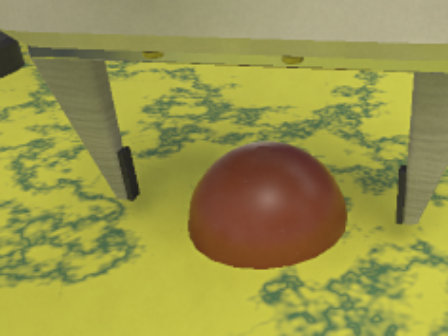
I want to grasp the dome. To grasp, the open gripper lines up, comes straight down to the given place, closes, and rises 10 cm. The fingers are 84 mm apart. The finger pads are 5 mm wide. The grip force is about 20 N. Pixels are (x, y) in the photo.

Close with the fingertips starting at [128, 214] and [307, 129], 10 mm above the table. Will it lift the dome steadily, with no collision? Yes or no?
No
